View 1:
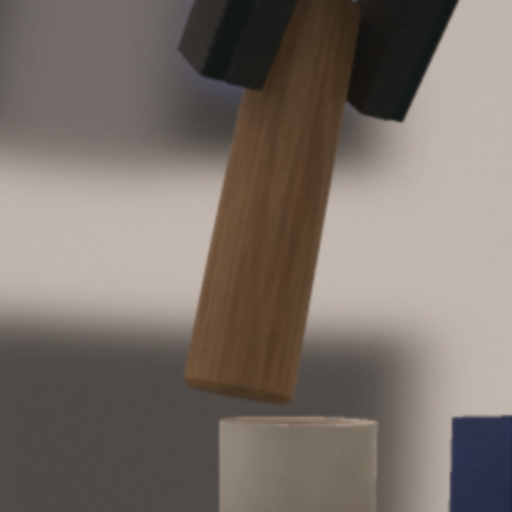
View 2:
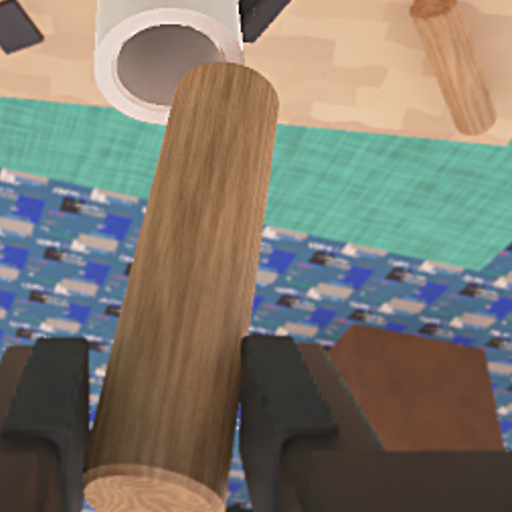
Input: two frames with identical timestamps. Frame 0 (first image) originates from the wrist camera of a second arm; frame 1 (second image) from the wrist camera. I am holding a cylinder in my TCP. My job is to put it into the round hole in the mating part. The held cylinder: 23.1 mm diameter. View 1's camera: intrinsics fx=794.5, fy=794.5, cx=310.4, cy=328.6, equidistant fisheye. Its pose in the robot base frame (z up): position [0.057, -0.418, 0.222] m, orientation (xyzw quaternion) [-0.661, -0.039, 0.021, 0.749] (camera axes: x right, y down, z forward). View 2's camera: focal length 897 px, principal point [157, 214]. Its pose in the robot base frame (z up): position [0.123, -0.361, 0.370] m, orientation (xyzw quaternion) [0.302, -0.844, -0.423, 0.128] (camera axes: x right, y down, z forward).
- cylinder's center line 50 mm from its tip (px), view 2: [192, 280]
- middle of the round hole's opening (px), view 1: [298, 421]
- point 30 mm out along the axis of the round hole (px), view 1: [301, 279]
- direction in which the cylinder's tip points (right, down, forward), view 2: [0.18, -0.75, 0.63]
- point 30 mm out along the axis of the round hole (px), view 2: [171, 169]
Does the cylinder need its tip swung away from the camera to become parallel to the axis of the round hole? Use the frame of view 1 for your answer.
yes
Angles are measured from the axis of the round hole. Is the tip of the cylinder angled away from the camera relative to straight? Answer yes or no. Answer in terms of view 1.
no
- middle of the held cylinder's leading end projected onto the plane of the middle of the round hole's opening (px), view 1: [236, 420]
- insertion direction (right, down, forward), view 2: [-0.01, -0.76, 0.65]
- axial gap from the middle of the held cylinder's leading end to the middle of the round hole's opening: 5.3 mm
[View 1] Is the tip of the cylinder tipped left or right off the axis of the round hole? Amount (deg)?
left, 9°
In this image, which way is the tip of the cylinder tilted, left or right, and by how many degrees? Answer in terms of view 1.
Left, 9 degrees
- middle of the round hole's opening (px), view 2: [169, 69]
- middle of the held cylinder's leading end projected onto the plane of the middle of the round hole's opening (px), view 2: [225, 83]
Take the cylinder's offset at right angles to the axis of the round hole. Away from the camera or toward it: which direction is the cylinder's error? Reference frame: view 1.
Toward the camera.
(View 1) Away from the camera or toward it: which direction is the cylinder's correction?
Away from the camera.
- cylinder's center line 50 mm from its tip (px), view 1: [280, 169]
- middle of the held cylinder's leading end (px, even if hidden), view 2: [227, 99]
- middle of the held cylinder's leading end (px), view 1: [237, 395]
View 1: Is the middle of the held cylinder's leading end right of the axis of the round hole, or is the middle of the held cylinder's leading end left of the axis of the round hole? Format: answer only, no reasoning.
left
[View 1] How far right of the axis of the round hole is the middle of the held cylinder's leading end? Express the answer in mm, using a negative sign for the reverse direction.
-12.9
